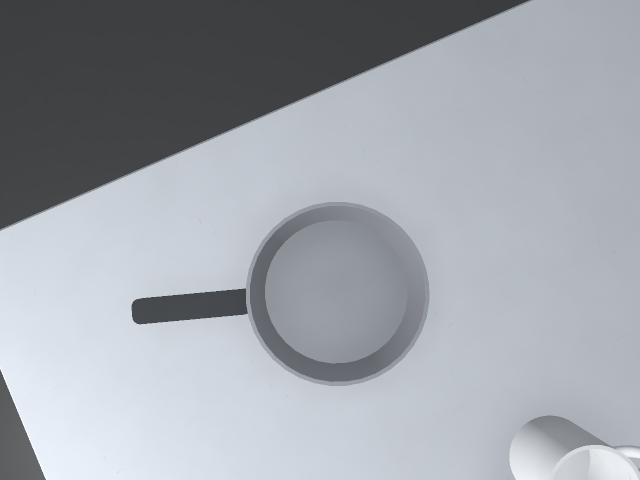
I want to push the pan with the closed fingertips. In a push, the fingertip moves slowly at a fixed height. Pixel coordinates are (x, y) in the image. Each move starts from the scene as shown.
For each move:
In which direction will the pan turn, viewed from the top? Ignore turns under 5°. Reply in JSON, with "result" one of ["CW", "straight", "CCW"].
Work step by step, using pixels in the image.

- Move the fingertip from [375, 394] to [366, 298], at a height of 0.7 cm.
Center of mass: [329, 292]
Looking along the push, its line passes 3.3 cm right of the center of mass.
Pushing on the right turns it counterclockwise.
Answer: {"result": "CCW"}

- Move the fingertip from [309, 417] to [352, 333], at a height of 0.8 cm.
Center of mass: [329, 292]
Looking along the push, its line passes 3.6 cm right of the center of mass.
Pushing on the right turns it counterclockwise.
Answer: {"result": "CCW"}
